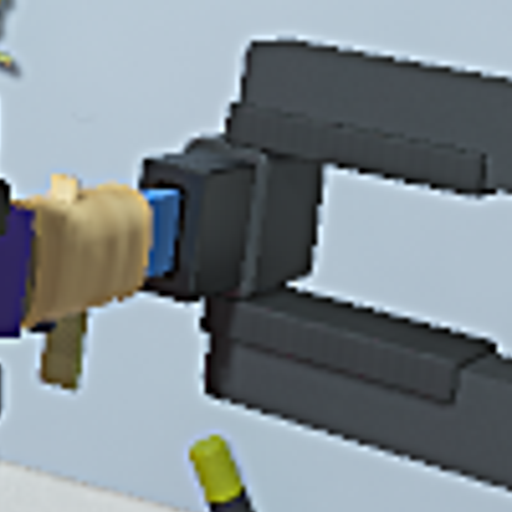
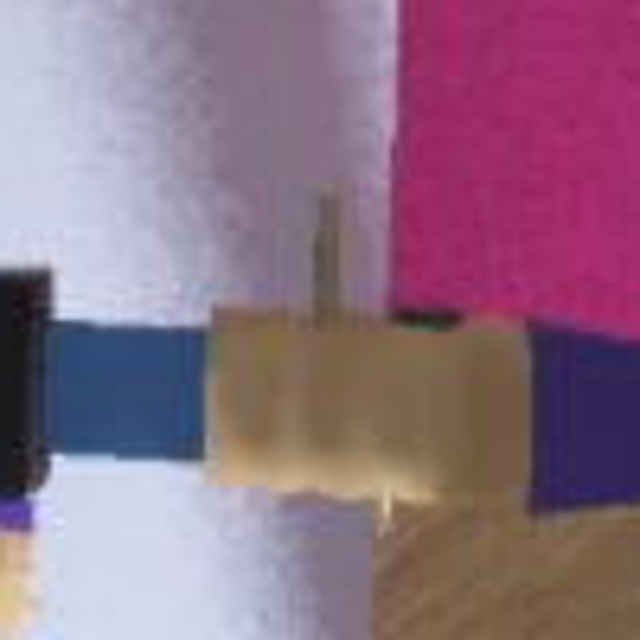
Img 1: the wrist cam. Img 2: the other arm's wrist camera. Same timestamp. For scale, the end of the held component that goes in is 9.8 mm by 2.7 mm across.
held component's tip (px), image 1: (167, 229)
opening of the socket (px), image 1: (165, 230)
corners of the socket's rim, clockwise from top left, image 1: (156, 182), (185, 189), (173, 279), (145, 271)
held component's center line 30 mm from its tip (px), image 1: (32, 260)
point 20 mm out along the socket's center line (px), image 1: (78, 251)
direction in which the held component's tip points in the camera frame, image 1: [0.52, 0.05, 0.85]
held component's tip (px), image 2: (46, 386)
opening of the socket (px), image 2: (44, 381)
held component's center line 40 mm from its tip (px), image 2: (583, 417)
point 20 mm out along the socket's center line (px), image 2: (306, 395)
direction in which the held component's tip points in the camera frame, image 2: [-0.98, -0.01, 0.18]
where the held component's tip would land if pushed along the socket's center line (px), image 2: (43, 386)
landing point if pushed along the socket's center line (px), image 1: (167, 228)
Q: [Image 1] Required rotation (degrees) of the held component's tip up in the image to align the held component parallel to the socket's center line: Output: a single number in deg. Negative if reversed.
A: 0
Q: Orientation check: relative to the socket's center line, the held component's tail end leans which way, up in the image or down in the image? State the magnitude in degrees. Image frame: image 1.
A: 0°
